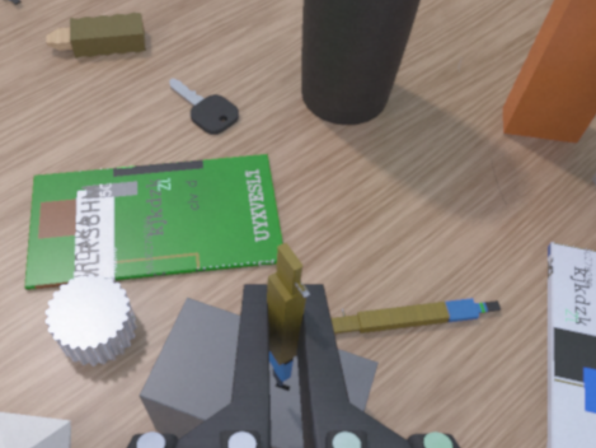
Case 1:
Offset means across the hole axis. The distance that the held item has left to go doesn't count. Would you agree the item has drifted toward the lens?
Yes

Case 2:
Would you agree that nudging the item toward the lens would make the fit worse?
Yes

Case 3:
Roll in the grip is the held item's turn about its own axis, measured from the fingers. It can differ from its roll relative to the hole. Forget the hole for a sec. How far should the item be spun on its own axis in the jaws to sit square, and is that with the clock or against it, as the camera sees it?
31 degrees with the clock

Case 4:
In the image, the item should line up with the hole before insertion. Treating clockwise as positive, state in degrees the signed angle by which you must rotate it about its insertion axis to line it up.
-39°

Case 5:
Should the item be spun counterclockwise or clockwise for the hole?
Counterclockwise

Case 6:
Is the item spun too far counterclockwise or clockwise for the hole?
Clockwise

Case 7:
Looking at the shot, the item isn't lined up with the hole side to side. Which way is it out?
Left

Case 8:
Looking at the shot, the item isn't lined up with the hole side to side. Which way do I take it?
Right
